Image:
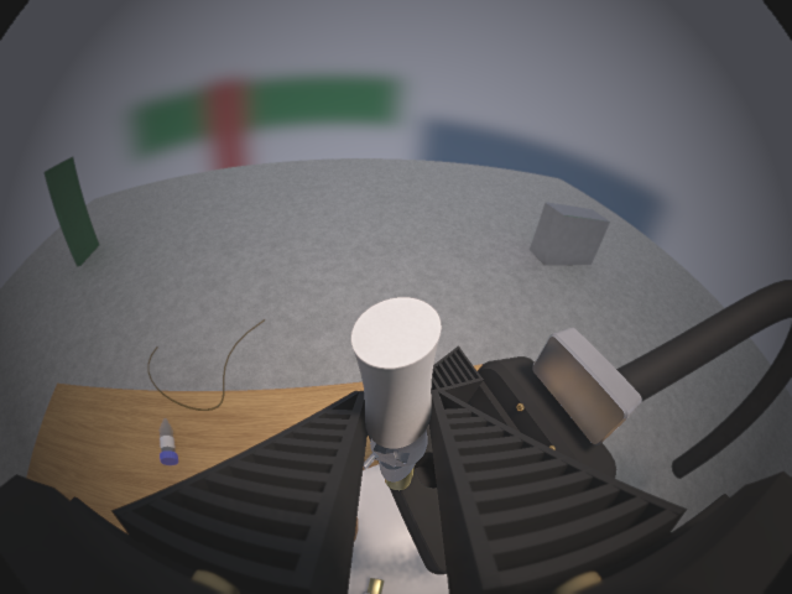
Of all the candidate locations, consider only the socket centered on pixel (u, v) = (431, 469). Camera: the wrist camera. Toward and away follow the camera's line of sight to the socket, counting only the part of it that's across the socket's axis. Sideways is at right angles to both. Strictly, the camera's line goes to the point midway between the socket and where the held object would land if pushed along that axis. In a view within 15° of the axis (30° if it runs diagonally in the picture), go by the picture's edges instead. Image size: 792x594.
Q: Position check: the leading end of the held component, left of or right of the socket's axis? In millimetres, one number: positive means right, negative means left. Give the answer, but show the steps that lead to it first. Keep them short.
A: Tip at x=399, y=474, socket at x=431, y=469
Gap along the axis ≈ 0.8 mm
Pushed straight in, it lands at x=399, y=475
Its miss has a component of 26.9 px left
Scale that way ≈ 2.24 px/mm
Offset = 26.9 / 2.24 = 12.0 mm
Answer: -12.0
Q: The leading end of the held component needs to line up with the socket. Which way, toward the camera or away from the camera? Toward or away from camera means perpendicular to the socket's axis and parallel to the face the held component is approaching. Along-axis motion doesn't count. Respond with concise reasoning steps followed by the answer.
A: Tip at x=399, y=474, socket at x=431, y=469
Gap along the axis ≈ 0.8 mm
Pushed straight in, it lands at x=399, y=475
Its miss has a component of 15.8 px toward the camera
Scale that way ≈ 2.02 px/mm
Offset = 15.8 / 2.02 = 7.8 mm
Answer: away
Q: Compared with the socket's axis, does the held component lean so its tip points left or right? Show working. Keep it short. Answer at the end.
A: Tip at x=399, y=474
50 mm back along its center line: x=398, y=412
If it were straight, that would be at x=414, y=420
The difference has a component of 18.1 px left
At about 3.3 px/mm, that's 18.1 / 3.3 = 5.5 mm
Its back end leans asin(5.5 / 50) = 6° that way, so its tip points right
Answer: right
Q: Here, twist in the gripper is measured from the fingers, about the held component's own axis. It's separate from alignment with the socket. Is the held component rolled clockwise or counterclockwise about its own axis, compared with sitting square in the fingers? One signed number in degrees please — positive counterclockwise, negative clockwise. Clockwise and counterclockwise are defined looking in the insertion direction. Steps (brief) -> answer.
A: Across its tip, its midline runs from x=388, y=471 to x=411, y=477
Square in the fingers, that would run from x=387, y=474 to x=412, y=474
So it's rolled about 17° clockwise
Answer: -17
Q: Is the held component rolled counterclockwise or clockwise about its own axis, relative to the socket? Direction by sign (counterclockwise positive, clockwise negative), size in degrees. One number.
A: -39
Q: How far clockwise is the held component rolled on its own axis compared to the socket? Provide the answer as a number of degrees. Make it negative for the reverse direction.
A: 39
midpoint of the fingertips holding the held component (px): x=398, y=407
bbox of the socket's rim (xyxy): [413, 452, 448, 487]
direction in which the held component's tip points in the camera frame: [0.02, 0.84, 0.54]
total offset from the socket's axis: 14.3 mm
